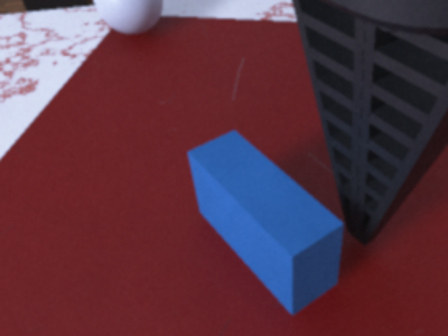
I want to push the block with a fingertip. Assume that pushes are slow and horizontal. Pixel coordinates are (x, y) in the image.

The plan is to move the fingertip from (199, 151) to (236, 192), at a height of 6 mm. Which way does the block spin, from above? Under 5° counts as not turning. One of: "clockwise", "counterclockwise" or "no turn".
no turn
